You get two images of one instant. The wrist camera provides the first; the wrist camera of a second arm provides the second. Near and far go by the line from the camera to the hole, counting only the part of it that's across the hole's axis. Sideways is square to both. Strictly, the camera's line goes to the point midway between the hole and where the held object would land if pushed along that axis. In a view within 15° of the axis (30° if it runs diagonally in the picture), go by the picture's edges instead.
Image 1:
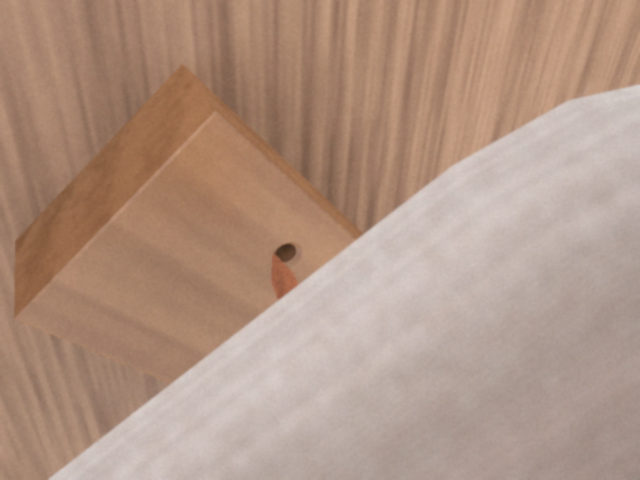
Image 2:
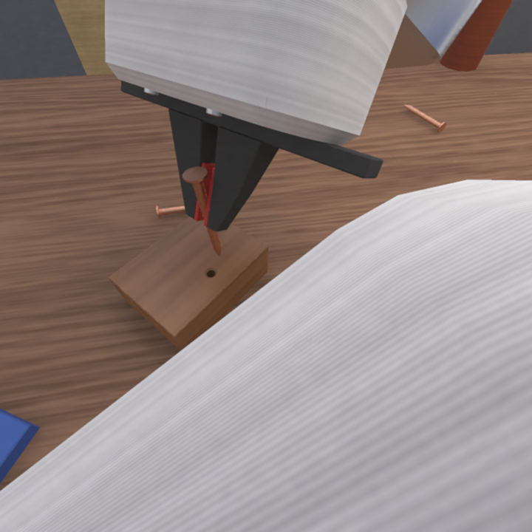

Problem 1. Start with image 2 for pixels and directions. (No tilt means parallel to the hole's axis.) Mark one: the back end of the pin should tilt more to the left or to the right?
right

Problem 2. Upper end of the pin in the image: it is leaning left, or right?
left

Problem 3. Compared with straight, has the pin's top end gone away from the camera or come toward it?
Away

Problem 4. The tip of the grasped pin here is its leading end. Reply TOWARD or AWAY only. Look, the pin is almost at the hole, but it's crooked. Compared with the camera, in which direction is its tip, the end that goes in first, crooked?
TOWARD

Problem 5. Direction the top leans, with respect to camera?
Away from the camera.

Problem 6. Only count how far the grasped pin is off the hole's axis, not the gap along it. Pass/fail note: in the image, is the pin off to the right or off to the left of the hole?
Off to the right

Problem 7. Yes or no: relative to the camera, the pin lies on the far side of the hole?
Yes

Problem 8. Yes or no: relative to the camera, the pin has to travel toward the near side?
Yes

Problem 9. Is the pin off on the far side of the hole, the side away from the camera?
Yes
